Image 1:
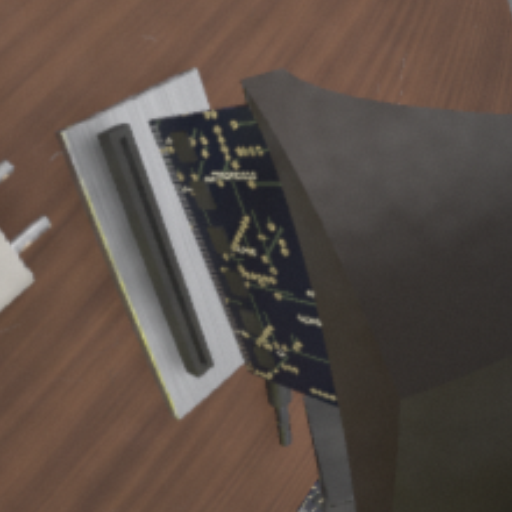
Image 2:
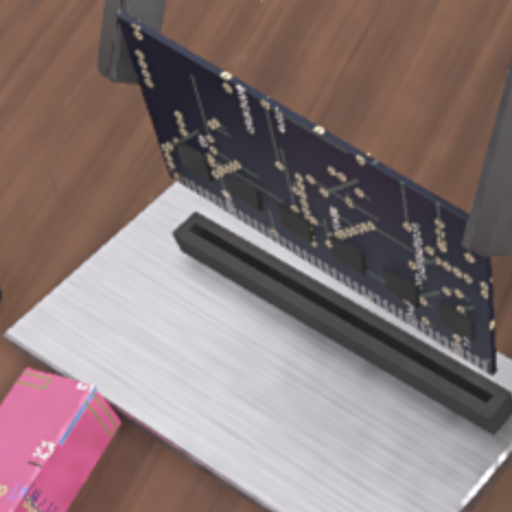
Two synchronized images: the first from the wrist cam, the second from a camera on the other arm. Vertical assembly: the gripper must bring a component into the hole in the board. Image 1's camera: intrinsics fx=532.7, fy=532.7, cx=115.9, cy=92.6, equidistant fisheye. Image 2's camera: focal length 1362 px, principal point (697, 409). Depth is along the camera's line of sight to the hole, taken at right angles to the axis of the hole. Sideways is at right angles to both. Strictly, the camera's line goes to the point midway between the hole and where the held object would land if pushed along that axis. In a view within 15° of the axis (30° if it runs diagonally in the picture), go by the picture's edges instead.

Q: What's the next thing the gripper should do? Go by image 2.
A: Swing the component's rear end 6.6° to the left, pivoting on its leading end. Move the component 1.8 mm to the left and 5.2 mm away from the viewer. Then guide it straight in.
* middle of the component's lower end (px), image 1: (205, 259)
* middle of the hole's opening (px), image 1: (168, 265)
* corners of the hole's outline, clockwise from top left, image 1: (120, 143), (127, 139), (206, 361), (201, 365)
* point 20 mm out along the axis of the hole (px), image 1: (211, 276)
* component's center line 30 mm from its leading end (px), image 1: (276, 273)
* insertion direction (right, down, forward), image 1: [-0.56, 0.07, 0.83]
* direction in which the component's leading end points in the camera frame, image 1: [-0.46, 0.12, 0.88]
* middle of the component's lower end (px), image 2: (327, 271)
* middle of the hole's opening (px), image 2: (334, 309)
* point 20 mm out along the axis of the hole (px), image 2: (310, 253)
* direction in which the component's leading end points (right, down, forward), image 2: [-0.09, 0.55, 0.83]
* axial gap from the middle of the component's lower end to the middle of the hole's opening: 18.5 mm
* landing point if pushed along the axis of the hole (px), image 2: (348, 322)
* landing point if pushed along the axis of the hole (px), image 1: (165, 249)
